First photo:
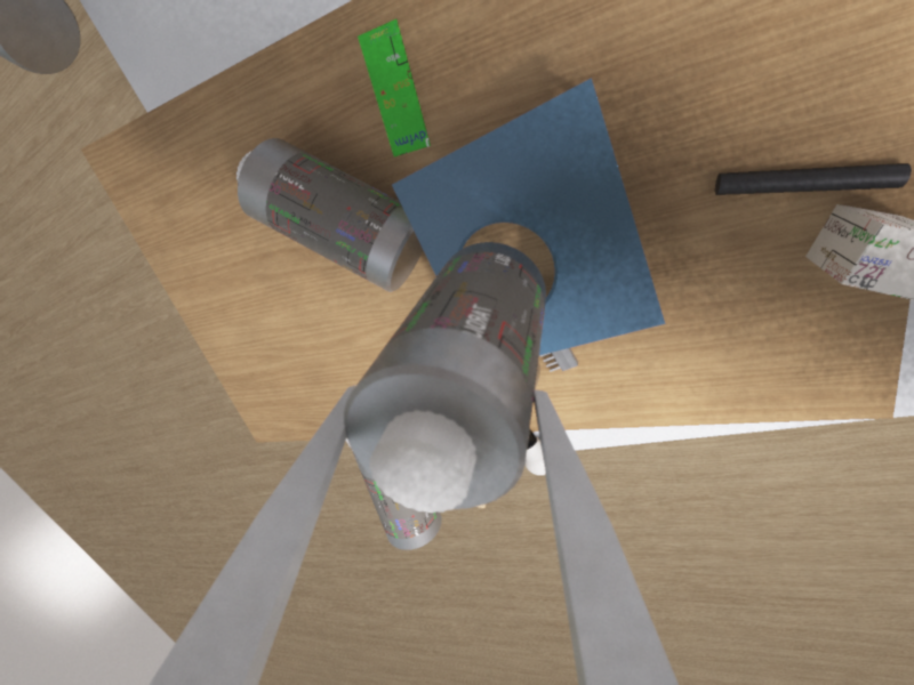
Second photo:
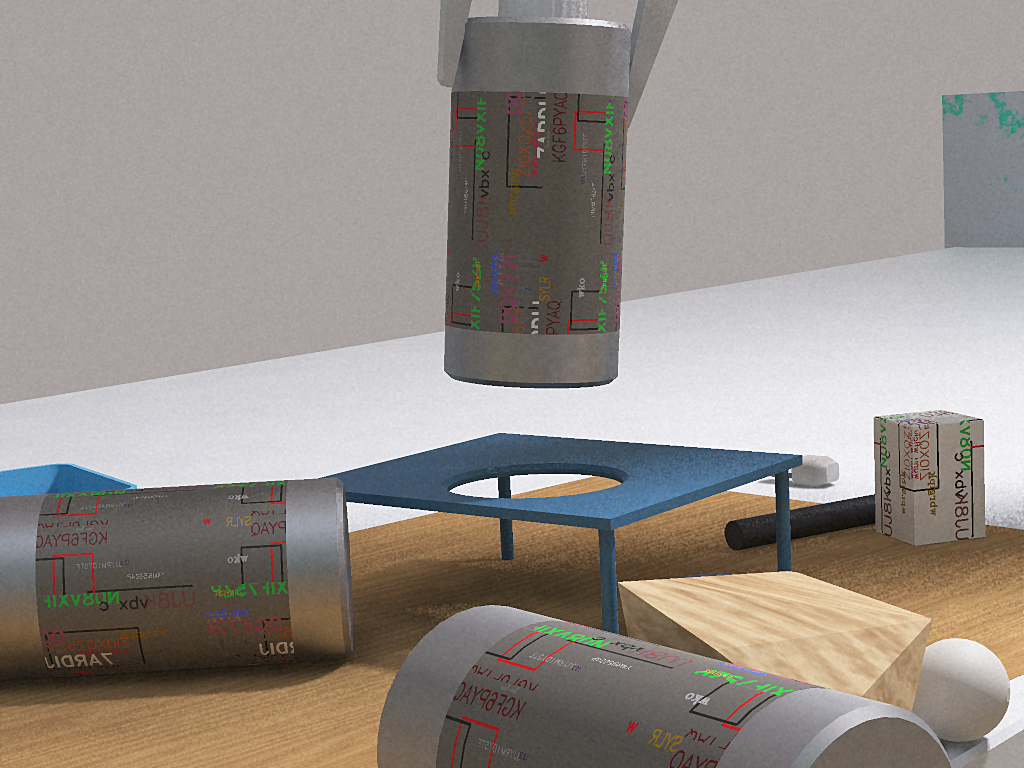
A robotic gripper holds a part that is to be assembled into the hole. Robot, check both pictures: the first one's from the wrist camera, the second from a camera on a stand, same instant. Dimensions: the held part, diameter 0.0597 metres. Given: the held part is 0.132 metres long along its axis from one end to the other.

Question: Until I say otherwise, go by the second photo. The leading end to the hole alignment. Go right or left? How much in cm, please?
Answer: 0.0 cm

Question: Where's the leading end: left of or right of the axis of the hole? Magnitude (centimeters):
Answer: 0.0 cm

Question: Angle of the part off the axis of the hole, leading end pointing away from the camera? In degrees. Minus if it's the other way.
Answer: -1

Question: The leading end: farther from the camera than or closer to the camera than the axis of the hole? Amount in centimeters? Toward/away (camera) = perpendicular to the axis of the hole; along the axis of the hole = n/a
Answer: 0.0 cm
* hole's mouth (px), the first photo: (504, 272)
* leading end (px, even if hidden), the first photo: (491, 294)
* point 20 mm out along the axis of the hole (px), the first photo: (497, 284)
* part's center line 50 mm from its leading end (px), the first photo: (473, 338)
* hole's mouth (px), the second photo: (535, 479)
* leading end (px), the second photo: (530, 378)
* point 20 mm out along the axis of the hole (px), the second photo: (532, 422)
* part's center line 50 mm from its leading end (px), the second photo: (535, 232)
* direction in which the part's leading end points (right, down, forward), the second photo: [-0.03, 0.99, 0.12]
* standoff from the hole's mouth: 3.5 cm
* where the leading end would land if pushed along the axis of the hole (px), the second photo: (535, 479)
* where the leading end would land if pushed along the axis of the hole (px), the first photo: (504, 273)
